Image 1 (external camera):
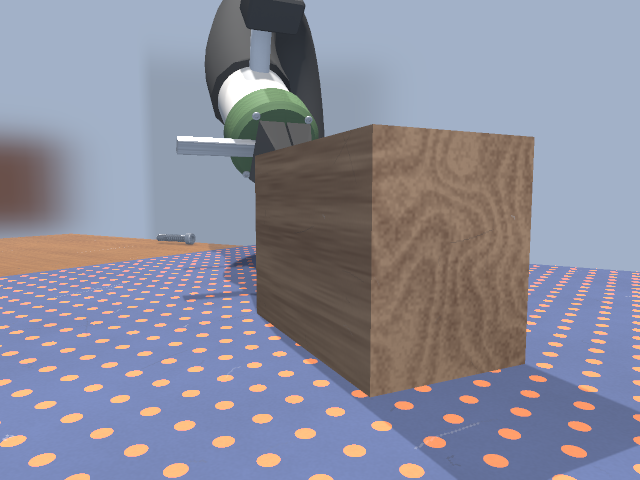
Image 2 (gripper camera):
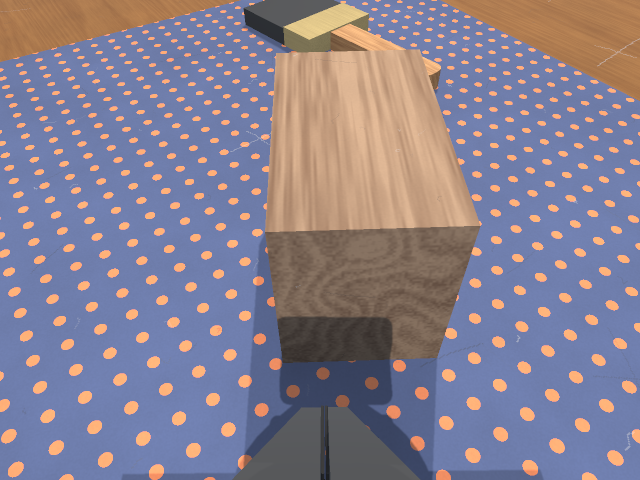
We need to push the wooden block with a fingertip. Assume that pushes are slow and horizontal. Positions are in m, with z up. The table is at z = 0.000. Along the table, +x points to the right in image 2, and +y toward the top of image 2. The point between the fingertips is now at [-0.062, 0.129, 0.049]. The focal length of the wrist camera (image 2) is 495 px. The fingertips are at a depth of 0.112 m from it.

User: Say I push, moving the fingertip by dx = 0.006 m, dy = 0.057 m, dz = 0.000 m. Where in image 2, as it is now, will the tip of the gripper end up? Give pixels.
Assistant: [344, 246]

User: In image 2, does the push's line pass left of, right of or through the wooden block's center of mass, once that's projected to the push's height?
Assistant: Through it

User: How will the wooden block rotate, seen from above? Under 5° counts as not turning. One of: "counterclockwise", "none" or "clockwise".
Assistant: none

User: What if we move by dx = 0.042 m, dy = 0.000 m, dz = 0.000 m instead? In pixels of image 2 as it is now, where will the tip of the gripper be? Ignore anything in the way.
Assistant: [510, 432]

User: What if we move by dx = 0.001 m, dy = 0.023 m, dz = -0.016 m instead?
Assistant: [326, 373]
